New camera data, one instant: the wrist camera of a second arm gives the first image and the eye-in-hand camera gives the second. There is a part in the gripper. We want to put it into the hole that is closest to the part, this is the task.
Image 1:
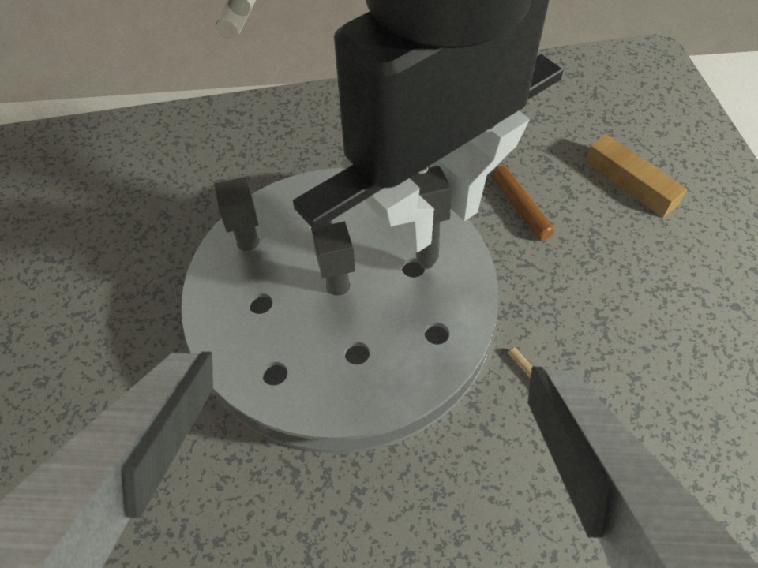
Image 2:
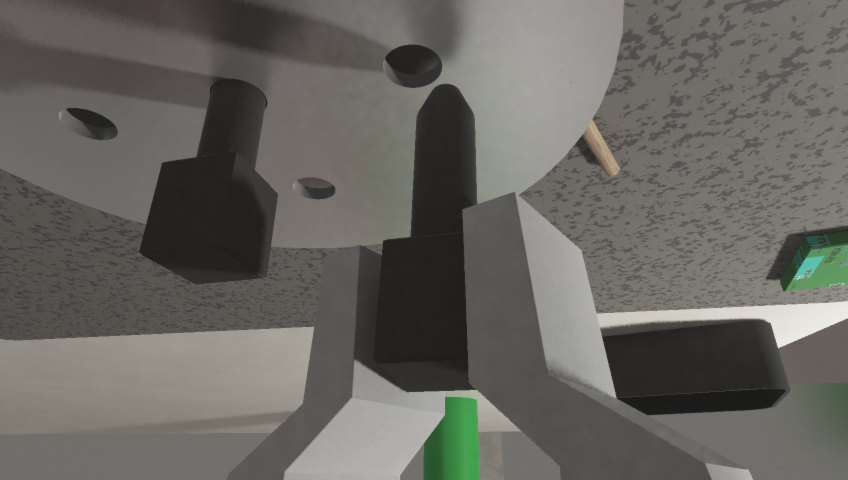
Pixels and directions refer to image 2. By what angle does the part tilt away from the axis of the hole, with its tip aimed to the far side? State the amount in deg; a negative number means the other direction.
5
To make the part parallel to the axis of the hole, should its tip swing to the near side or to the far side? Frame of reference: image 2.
near side
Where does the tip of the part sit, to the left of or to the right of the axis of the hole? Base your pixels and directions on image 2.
right
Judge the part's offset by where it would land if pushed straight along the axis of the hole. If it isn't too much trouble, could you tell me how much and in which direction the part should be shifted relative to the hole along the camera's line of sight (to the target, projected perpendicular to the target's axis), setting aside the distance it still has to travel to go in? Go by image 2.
2.0 mm toward the camera
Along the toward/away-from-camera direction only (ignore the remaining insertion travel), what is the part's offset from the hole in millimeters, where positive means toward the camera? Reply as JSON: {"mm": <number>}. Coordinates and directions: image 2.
{"mm": -2.0}
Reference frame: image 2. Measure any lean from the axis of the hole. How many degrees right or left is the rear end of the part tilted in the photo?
2° left.
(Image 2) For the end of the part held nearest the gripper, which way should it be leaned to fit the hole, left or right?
right
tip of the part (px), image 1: (427, 264)
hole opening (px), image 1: (413, 267)
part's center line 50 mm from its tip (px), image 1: (428, 191)
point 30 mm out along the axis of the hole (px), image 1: (415, 231)
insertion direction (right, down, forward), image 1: [0.02, 0.54, 0.84]
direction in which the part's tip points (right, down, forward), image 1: [0.05, 0.61, 0.79]
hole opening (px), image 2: (412, 67)
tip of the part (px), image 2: (445, 95)
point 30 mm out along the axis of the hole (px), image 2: (411, 196)
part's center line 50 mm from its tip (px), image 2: (443, 333)
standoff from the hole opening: 5.6 mm
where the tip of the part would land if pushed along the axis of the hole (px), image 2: (445, 73)
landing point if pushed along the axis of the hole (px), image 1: (426, 270)
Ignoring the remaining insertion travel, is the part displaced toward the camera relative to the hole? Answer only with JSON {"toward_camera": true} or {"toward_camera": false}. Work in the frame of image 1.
{"toward_camera": true}
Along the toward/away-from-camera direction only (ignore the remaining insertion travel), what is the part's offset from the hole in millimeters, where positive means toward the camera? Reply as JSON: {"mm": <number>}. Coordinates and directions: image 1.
{"mm": 1.1}
